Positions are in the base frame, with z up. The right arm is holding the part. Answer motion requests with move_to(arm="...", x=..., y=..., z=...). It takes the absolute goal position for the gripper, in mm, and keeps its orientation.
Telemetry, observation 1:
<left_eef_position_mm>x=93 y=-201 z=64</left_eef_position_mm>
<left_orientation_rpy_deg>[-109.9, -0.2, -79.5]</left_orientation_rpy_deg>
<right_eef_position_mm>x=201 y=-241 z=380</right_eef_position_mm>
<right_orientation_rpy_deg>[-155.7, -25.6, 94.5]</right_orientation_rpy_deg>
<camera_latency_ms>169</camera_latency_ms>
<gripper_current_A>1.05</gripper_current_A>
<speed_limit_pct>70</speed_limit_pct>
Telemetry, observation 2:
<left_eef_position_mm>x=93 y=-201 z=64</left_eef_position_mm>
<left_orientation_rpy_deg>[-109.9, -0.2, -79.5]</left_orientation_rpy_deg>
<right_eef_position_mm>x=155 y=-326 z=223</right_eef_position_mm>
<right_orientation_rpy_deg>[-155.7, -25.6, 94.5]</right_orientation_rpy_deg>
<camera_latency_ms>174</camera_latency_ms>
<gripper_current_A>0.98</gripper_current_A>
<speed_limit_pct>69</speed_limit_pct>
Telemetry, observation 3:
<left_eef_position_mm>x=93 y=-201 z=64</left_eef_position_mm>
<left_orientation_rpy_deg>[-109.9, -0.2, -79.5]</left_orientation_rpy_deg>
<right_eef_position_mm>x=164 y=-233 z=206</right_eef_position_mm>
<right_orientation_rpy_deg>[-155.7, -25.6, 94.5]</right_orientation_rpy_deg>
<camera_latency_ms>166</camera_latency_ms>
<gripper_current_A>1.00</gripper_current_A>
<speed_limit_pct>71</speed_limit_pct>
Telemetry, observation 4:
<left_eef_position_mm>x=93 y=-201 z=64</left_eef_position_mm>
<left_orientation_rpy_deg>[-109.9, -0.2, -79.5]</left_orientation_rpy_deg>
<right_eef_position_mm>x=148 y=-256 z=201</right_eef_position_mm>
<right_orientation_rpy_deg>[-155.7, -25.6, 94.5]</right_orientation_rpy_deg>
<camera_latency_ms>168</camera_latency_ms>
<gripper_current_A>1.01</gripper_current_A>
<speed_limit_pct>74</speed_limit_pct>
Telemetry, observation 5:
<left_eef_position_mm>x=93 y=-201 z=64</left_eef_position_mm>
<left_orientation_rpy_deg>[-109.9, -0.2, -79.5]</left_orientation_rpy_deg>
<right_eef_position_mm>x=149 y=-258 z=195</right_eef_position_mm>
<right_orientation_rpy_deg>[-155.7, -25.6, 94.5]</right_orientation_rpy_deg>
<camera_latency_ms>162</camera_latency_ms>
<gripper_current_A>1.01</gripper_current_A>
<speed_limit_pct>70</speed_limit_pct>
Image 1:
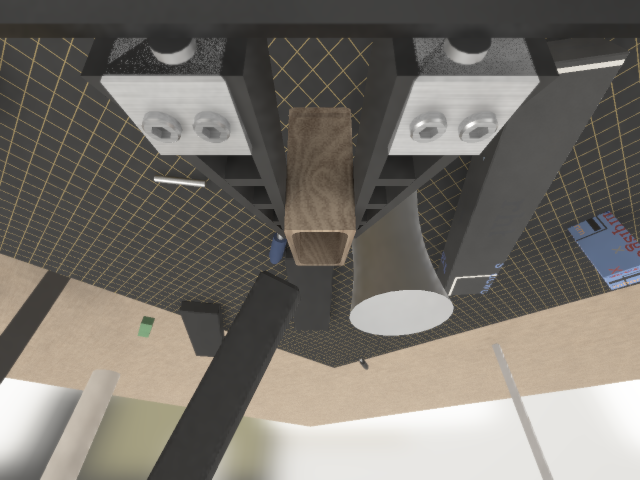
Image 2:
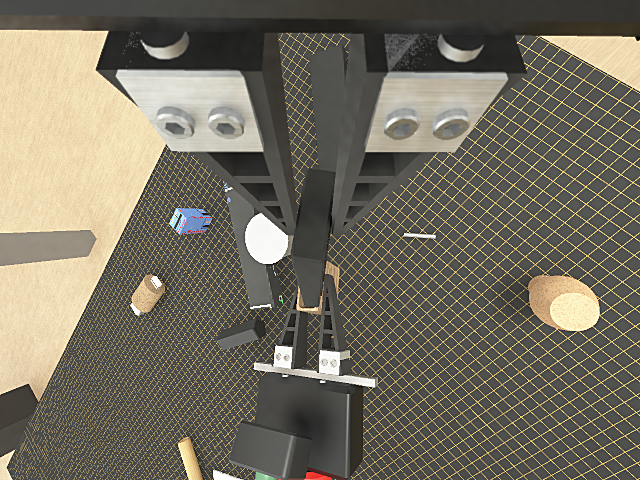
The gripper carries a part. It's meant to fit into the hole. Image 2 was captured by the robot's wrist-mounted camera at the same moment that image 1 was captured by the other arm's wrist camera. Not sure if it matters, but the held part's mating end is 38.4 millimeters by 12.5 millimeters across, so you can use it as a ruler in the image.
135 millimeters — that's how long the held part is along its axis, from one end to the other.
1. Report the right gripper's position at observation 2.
x=155 y=-326 z=223
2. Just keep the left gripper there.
move_to(arm="left", x=93, y=-201, z=64)
